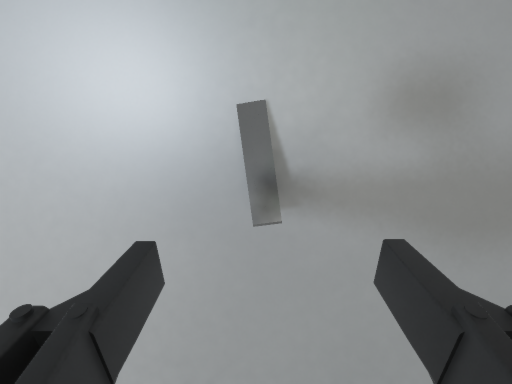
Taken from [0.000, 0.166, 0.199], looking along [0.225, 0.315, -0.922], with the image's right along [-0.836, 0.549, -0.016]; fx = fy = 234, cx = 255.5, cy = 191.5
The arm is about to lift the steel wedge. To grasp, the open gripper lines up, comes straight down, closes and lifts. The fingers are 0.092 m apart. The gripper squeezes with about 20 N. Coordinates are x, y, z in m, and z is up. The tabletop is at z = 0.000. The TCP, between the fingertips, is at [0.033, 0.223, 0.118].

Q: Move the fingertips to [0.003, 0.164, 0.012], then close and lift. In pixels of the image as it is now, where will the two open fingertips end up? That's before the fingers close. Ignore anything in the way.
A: [192, 95] and [317, 92]

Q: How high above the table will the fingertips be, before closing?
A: 0.012 m

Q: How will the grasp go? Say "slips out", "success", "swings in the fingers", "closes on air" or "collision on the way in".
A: closes on air

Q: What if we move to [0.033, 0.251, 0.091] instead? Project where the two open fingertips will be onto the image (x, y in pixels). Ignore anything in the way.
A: [211, 263] and [373, 263]

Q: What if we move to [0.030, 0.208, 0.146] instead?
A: [96, 285] and [412, 284]

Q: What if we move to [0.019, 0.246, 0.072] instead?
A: [230, 228] and [378, 227]

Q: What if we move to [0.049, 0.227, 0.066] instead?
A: [177, 224] and [318, 222]

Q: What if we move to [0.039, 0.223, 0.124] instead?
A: [144, 278] and [369, 277]

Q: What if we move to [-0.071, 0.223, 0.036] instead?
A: [327, 110] and [471, 107]
